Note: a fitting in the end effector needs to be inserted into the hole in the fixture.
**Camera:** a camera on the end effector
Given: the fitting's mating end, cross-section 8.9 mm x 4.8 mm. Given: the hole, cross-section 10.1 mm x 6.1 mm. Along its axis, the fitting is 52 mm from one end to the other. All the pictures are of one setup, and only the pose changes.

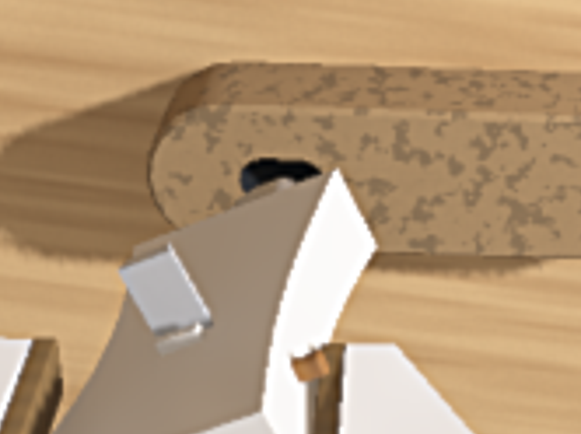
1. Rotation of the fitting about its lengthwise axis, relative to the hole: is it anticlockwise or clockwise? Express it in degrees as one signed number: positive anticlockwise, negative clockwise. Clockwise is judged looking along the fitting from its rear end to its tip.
26
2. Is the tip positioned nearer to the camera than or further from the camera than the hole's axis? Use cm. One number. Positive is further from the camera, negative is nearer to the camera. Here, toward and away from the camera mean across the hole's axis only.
-0.29
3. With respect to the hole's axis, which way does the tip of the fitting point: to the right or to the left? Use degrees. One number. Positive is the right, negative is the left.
4
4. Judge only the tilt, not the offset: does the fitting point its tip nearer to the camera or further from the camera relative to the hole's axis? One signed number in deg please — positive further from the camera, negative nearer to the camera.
3
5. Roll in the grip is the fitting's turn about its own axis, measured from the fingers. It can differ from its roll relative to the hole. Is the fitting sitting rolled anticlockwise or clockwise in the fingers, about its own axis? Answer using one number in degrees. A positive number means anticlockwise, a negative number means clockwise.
26
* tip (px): (273, 196)
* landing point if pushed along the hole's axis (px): (281, 158)
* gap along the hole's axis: 0.85 cm

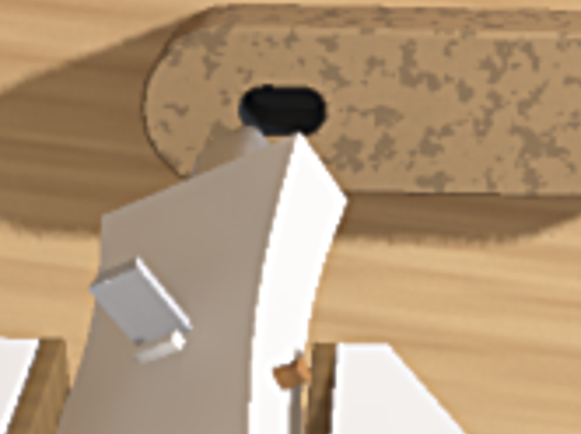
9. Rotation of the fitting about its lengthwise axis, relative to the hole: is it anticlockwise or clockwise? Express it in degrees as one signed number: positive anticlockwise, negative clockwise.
29
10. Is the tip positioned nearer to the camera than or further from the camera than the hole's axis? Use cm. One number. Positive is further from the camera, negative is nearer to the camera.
0.35
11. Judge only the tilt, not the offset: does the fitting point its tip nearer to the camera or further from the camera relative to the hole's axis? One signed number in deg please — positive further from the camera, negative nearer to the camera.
-18
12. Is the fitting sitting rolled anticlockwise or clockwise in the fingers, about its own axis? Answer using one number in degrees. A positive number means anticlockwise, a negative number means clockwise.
29
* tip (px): (236, 142)
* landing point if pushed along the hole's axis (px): (241, 129)
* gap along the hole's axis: 0.49 cm

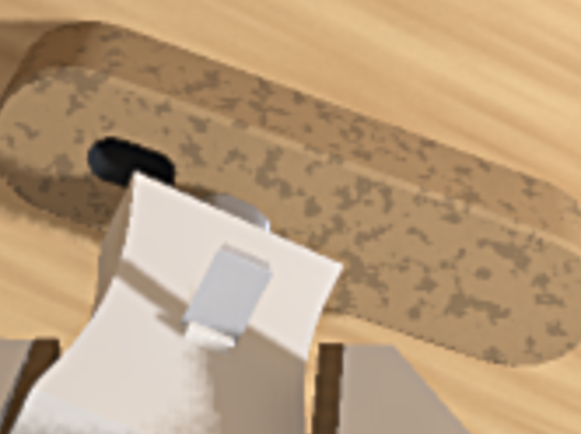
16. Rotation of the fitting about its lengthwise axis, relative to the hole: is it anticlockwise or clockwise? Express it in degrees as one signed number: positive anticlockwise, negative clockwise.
-4
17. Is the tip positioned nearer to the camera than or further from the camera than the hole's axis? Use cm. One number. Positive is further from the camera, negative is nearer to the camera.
0.18
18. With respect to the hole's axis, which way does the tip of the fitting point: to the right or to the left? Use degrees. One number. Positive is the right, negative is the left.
2
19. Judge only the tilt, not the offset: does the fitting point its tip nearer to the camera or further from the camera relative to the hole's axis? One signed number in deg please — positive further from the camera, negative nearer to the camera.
8
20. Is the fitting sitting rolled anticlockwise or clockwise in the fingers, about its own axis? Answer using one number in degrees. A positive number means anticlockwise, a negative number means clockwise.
-25
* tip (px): (234, 211)
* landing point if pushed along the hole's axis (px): (235, 206)
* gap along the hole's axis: 0.11 cm

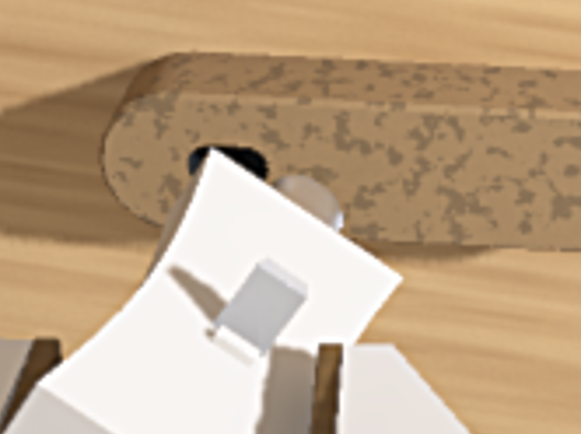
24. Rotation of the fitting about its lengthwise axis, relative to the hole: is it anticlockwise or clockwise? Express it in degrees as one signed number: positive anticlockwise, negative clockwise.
-31
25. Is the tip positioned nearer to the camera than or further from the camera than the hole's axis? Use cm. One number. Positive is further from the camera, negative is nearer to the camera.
-0.86
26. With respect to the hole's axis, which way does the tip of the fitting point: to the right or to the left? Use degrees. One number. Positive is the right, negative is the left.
8
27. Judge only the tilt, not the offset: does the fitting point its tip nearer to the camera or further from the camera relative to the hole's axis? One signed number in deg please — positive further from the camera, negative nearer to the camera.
1
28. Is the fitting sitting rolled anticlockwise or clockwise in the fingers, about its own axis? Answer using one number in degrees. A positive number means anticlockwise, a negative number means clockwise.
-32
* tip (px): (312, 194)
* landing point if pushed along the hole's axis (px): (327, 132)
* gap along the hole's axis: 1.45 cm

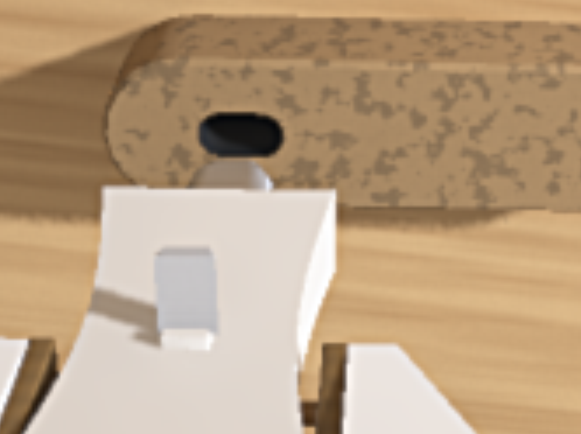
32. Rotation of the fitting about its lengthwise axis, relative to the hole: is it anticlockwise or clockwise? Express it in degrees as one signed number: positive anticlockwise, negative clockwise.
0
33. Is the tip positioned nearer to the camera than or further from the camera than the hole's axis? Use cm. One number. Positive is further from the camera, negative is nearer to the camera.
0.00
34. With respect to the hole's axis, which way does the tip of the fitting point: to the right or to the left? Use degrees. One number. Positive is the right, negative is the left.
0
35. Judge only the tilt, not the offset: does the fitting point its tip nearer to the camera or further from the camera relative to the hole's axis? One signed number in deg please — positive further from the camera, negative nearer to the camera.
0
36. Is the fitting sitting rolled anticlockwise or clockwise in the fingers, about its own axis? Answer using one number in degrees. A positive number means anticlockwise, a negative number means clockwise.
0
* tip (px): (233, 171)
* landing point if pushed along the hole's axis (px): (240, 135)
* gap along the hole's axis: 0.81 cm
